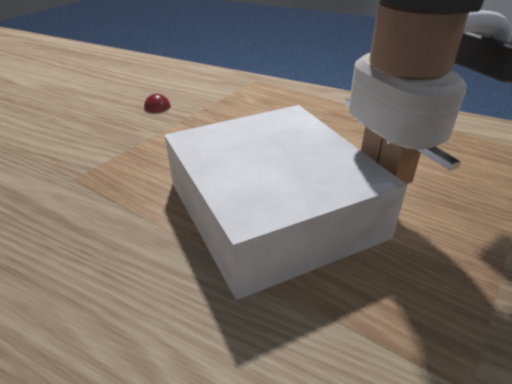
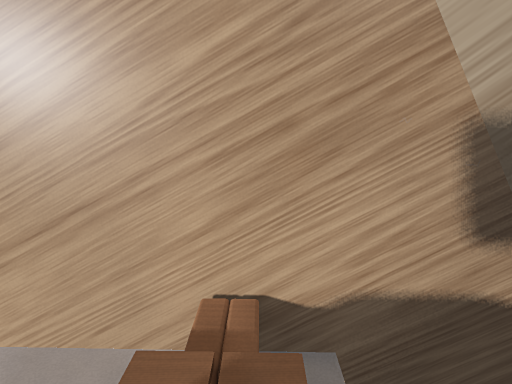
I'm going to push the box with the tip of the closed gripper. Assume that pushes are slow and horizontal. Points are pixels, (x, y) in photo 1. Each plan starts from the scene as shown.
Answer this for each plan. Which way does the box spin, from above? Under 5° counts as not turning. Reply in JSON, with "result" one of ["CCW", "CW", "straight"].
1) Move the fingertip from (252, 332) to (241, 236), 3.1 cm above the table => {"result": "CW"}
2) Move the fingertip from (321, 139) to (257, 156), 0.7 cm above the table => {"result": "CCW"}
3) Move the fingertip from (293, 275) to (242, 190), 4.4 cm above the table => {"result": "CW"}
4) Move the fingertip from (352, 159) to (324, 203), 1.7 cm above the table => {"result": "CW"}
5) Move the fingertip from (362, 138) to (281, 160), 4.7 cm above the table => {"result": "straight"}
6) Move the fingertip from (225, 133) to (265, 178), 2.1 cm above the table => {"result": "straight"}
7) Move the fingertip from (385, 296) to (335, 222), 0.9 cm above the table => {"result": "CCW"}
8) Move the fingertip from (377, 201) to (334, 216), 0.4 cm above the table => {"result": "CW"}
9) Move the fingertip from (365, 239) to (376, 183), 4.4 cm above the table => {"result": "CCW"}
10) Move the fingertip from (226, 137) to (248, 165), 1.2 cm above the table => {"result": "straight"}
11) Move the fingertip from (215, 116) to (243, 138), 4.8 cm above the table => {"result": "straight"}
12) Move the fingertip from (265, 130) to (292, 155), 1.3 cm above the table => {"result": "CW"}
